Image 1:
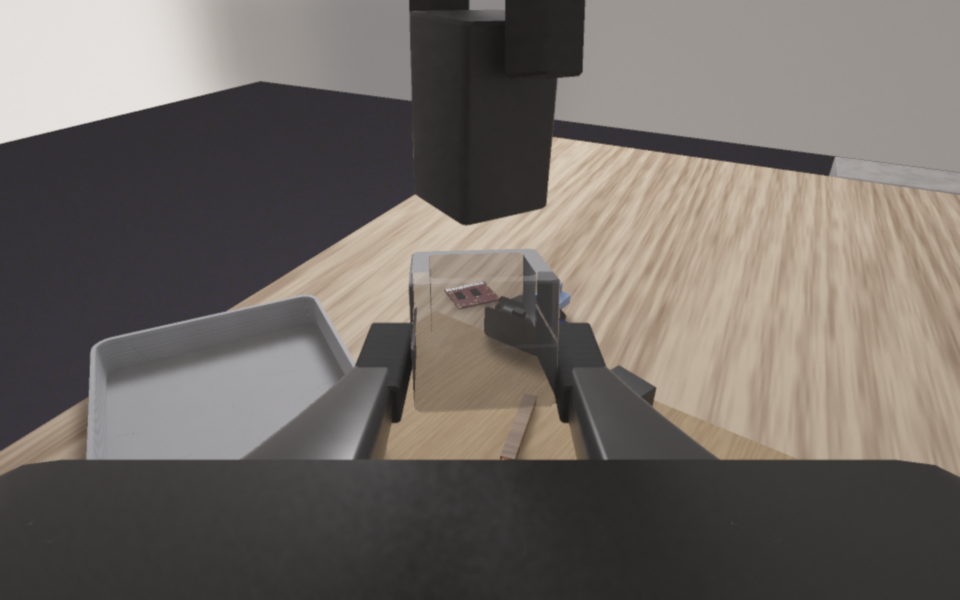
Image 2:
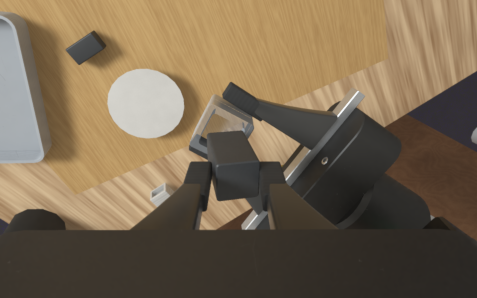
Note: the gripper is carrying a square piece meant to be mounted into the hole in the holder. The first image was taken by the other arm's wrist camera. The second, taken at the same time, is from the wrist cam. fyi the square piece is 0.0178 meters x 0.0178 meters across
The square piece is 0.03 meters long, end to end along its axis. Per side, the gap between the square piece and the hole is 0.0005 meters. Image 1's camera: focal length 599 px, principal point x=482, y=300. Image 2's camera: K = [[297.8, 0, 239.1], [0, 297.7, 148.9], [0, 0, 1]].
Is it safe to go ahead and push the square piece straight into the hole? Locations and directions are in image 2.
Not yet. Swing the square piece's rear end 12° to the left and 4° nearer to the camera, pivoting on its tip. Turn it 28° clockwise, as seen from its rear end. Shift the square piece 2.6 mm to the left and 1.2 mm nearer to the camera. Then slide it straight in.
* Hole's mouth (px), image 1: x=479, y=264
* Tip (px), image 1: x=479, y=201
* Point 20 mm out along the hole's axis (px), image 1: x=478, y=155
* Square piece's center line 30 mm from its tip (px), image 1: x=484, y=15
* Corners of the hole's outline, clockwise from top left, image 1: x=429, y=254, x=521, y=252, x=537, y=275, x=429, y=279
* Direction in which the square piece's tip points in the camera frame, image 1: [-0.03, 0.87, 0.50]
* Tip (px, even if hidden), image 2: x=225, y=147
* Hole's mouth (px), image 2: x=221, y=136
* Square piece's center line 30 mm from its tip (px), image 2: x=238, y=181
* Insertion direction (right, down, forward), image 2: [-0.01, -0.39, 0.92]
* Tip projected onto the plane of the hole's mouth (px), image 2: x=226, y=138
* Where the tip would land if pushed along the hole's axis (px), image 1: x=479, y=268
